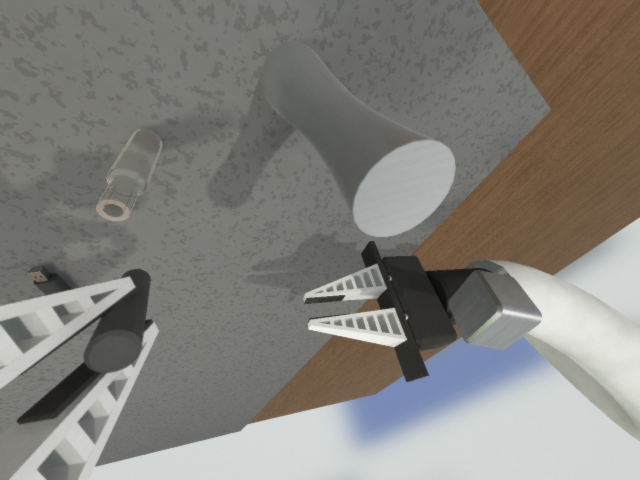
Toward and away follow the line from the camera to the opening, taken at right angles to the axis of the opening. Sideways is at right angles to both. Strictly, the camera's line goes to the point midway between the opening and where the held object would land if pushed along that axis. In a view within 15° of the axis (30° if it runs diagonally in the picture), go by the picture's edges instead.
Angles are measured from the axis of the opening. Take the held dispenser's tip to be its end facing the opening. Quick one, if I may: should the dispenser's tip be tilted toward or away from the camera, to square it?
Toward
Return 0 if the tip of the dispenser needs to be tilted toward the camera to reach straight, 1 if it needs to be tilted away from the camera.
0
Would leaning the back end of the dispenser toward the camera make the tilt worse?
Yes
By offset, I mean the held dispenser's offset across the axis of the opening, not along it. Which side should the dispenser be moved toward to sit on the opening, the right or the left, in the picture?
left
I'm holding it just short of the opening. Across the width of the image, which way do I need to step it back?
To the left.
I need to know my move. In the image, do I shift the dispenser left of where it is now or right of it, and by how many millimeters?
Left of it, 18 mm
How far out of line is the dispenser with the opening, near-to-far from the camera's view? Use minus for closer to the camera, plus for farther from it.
+25 mm
